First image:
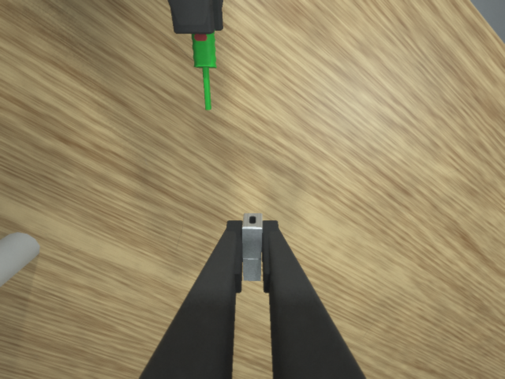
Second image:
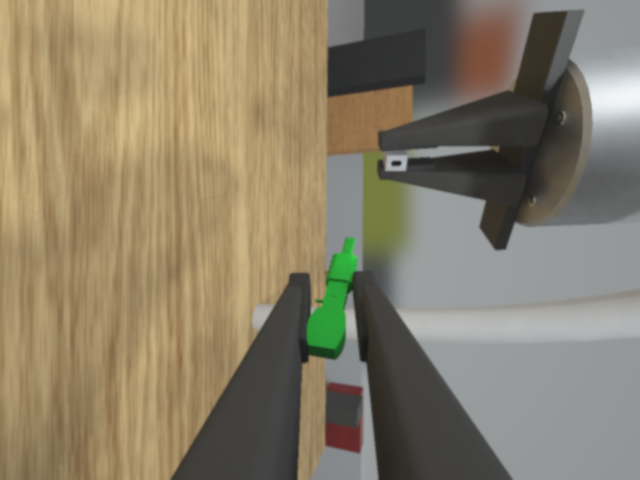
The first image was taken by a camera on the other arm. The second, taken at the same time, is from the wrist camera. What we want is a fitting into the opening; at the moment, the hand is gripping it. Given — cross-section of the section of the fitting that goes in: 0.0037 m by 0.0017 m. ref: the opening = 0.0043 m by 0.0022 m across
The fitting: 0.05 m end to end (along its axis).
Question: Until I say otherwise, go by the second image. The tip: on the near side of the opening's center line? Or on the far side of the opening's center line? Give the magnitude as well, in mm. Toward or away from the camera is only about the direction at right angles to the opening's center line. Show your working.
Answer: The second image: tip at [350, 239], opening at [396, 163]
The first image: tip at [208, 109], opening at [252, 219]
Let g be the gap along the axis, d the offset away from the second image's camera, and s the offset to the right in the second image
s ≈ -20.9 mm
In the second image it looks 21.8 mm out along the axis: 0.38 g + 0.91 d + 0.18 s = 21.8
In the first image it looks 39.2 mm out along the axis: 0.8 g - 0.06 d - 0.6 s = 39.2
Solving: g = 34.4 mm, d = 13.7 mm
Answer: Far side, 13.7 mm
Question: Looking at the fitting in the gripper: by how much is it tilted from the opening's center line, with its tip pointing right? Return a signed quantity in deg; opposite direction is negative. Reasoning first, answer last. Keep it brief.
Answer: Tip at [350, 239]
50 mm back along its center line: [322, 351]
If it were straight, that would be at [345, 353]
The difference has a component of 23.6 px left
At about 3.95 px/mm, that's 23.6 / 3.95 = 6.0 mm
Its back end leans asin(6.0 / 50) = 7° that way, so its tip points right
Answer: 7
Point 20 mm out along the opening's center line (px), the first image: [252, 169]
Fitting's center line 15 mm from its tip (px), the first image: [205, 62]
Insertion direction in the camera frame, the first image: [0.00, 0.87, 0.50]
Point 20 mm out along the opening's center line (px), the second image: [401, 183]
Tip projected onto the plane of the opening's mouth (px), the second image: [352, 197]
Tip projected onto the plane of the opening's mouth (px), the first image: [215, 192]
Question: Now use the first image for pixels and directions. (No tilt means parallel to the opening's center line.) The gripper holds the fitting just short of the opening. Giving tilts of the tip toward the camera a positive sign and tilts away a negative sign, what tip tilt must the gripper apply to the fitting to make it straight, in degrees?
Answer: -7°
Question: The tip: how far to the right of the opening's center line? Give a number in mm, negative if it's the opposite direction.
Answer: -13.9
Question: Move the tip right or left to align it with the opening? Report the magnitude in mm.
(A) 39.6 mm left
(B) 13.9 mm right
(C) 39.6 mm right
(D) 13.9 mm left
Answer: B
